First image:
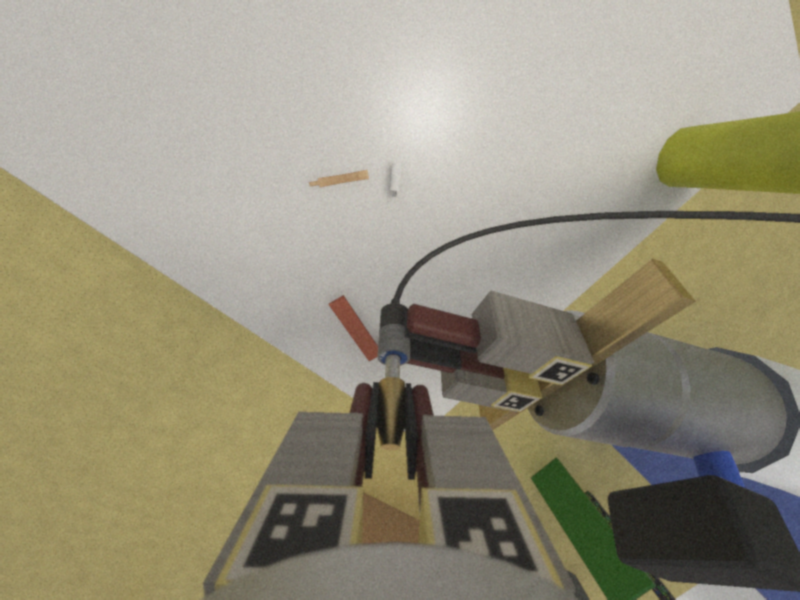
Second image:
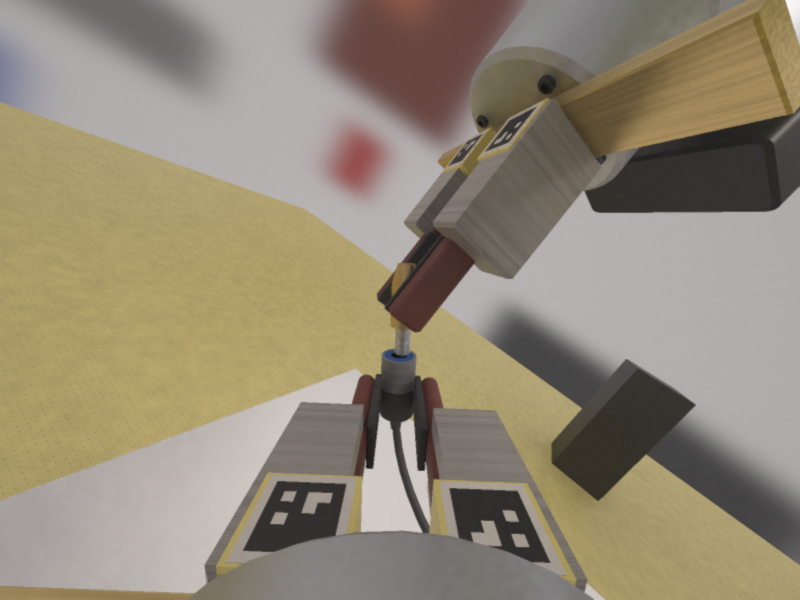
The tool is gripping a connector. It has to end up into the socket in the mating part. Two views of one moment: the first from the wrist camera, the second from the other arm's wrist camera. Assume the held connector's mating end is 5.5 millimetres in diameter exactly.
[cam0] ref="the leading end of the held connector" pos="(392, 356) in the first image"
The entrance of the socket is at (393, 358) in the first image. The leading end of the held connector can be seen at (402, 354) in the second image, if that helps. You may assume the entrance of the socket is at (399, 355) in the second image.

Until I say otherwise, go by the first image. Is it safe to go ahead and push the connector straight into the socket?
Not yet. Move the connector 1.2 mm away from the camera. Then guide it straight in.
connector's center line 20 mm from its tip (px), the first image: (391, 407)
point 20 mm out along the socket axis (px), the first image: (392, 408)
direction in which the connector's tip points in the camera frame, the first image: [0.01, -0.74, 0.67]
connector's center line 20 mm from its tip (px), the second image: (404, 301)
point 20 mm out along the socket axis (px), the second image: (401, 301)
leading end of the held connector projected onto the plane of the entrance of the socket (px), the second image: (402, 354)
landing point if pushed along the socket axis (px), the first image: (392, 356)
